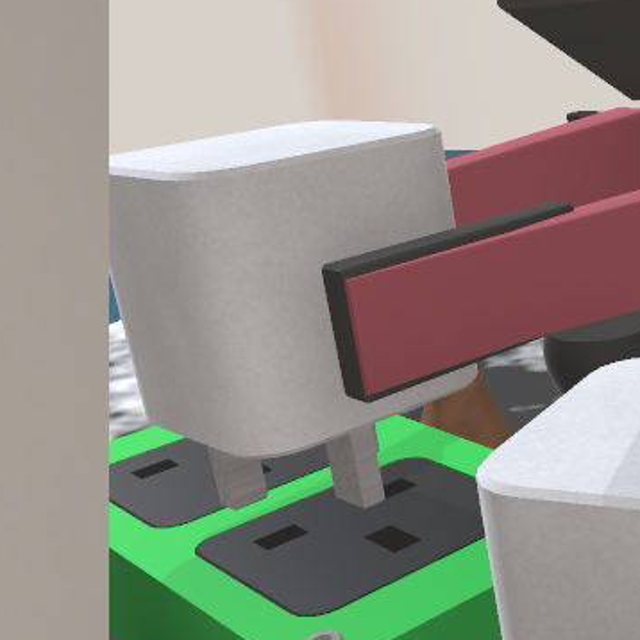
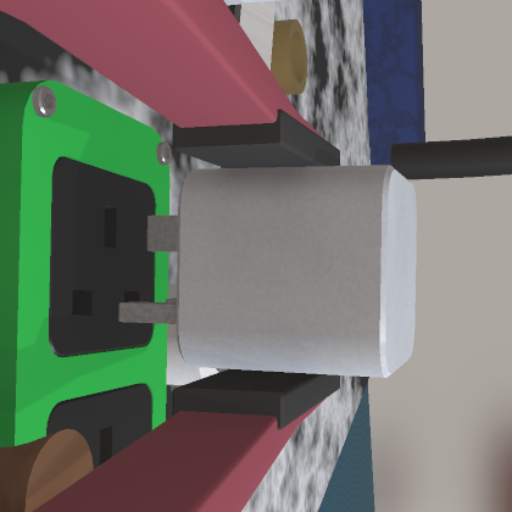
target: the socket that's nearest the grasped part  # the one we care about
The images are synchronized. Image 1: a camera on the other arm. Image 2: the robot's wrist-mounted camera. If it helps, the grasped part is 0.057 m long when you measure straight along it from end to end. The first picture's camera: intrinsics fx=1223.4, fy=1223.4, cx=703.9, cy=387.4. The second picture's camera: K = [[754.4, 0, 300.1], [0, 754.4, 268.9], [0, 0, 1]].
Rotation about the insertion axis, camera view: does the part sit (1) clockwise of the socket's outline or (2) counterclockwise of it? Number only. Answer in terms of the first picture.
2

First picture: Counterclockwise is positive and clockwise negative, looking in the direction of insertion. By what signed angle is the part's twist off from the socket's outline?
+2°

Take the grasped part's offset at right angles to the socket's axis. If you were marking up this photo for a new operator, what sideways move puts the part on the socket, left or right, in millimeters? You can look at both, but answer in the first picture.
Right, 4.0 mm
